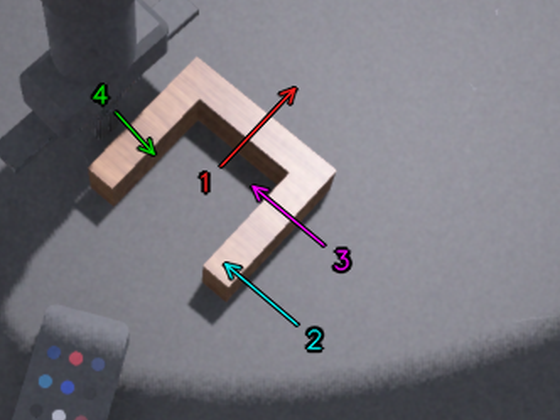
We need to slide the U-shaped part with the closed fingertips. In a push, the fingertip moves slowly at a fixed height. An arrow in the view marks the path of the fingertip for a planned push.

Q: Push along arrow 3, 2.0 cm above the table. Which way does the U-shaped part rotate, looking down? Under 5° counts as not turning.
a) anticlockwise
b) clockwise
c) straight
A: c
